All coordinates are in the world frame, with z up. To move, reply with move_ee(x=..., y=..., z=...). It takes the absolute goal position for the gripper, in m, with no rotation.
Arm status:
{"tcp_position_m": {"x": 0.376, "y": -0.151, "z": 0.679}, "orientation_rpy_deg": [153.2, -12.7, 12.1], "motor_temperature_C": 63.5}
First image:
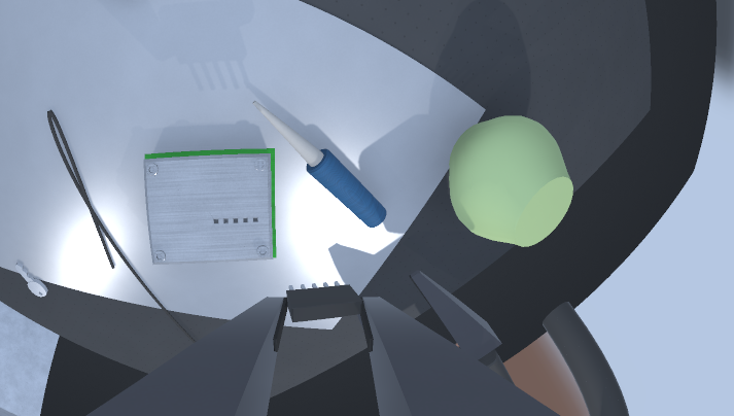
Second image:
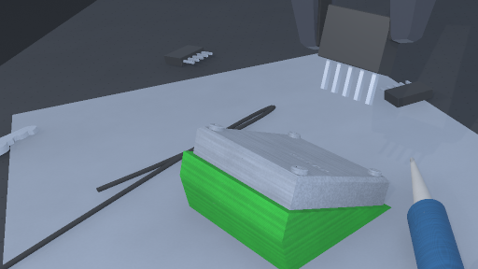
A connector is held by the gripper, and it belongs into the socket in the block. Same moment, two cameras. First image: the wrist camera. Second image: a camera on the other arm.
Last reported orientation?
[153.2, -12.7, 12.1]
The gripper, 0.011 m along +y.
move_ee(x=0.376, y=-0.140, z=0.679)
